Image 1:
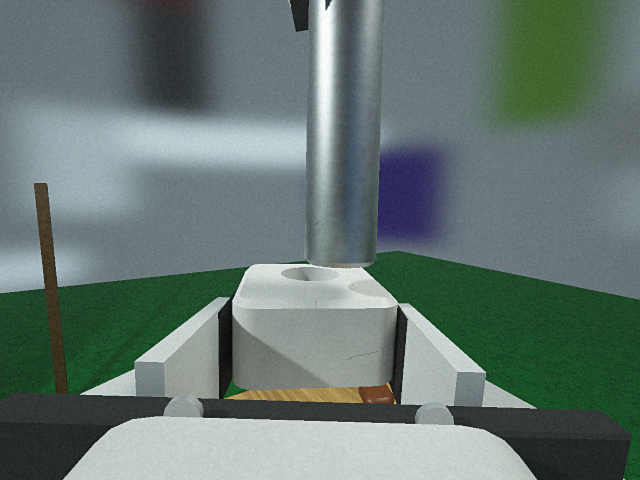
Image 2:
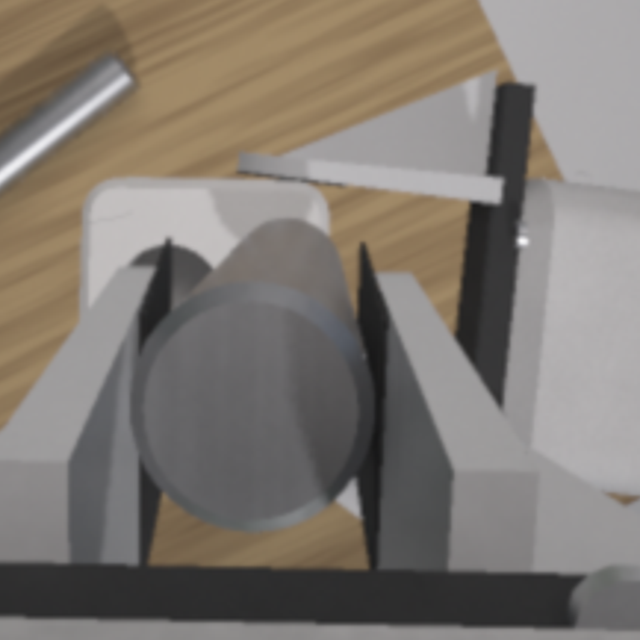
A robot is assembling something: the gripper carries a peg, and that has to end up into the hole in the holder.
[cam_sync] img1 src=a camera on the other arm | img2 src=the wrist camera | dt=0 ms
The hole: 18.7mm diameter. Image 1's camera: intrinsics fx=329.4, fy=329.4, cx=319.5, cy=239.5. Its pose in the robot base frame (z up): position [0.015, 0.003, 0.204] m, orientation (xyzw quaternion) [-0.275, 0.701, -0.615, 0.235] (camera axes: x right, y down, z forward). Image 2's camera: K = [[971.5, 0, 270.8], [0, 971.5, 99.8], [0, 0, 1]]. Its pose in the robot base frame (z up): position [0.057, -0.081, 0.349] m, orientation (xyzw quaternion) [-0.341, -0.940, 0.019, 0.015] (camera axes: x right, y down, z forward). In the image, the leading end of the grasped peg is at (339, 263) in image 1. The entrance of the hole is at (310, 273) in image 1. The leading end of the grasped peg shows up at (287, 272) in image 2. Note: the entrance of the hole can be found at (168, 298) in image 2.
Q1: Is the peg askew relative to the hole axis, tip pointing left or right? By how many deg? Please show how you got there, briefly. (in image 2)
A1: Tip at (287, 272)
50 mm back along its center line: (274, 320)
If it were straight, that would be at (303, 317)
The difference has a component of 29.2 px left
At about 8.74 px/mm, that's 29.2 / 8.74 = 3.3 mm
Its rear end leans asin(3.3 / 50) = 4° that way, so its tip points right
=> right, 4°
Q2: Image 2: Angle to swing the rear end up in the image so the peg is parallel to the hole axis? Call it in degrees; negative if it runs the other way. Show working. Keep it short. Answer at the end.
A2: Tip at (287, 272)
50 mm back along its center line: (274, 320)
If it were straight, that would be at (303, 317)
The difference has a component of 2.7 px down in the image
At about 8.86 px/mm, that's 2.7 / 8.86 = 0.3 mm
Its rear end leans asin(0.3 / 50) = 0° that way
=> 0
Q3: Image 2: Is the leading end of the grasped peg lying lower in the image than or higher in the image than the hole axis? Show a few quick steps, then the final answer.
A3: Tip at (287, 272), hole at (168, 298)
Gap along the axis ≈ 7.6 mm
Pushed straight in, it lands at (285, 267)
Its miss has a component of 30.6 px up in the image
Scale that way ≈ 5.84 px/mm
Offset = 30.6 / 5.84 = 5.2 mm
=> higher
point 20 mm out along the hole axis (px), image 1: (312, 210)
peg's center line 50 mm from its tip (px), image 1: (345, 60)
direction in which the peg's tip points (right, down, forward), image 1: [-0.02, 1.00, 0.07]
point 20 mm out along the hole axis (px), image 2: (157, 315)
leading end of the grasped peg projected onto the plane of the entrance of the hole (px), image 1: (338, 292)
